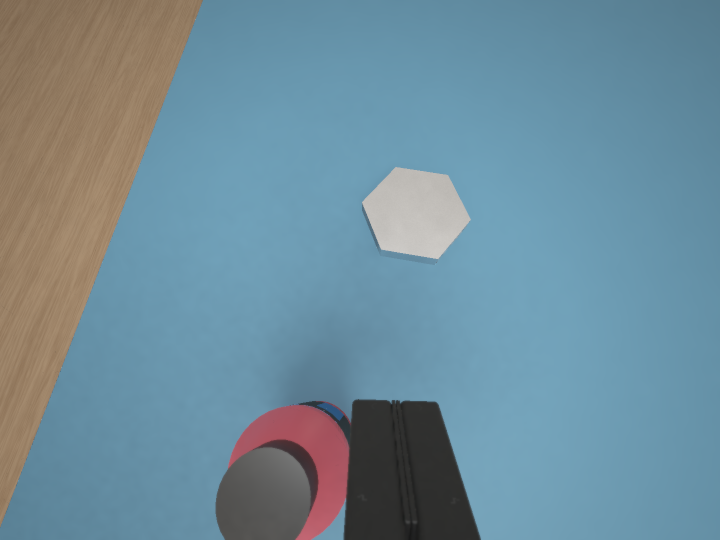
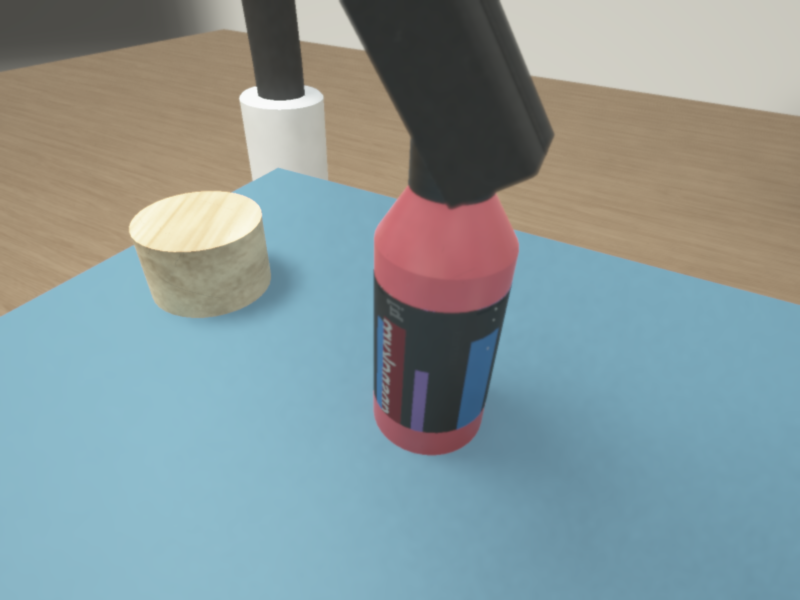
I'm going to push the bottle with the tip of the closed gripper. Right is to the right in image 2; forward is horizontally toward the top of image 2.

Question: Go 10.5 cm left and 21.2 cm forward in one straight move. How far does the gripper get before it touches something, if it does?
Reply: About 1.8 cm
